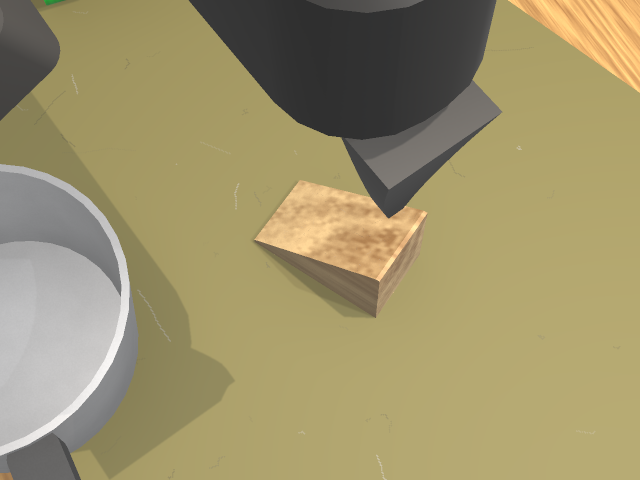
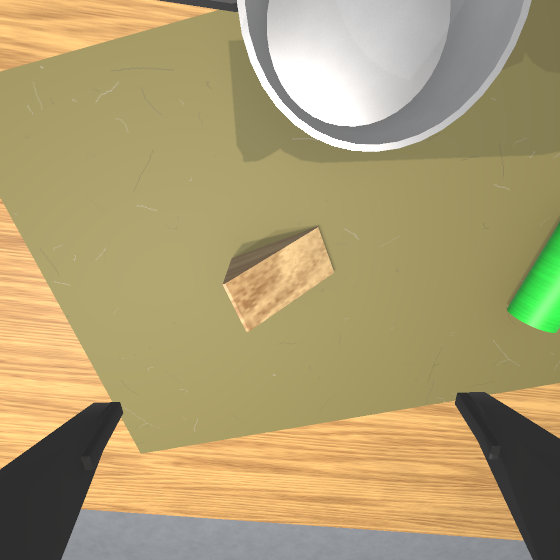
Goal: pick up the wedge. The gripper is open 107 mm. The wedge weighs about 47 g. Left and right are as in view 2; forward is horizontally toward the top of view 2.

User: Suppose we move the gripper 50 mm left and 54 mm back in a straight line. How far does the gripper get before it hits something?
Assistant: All the way
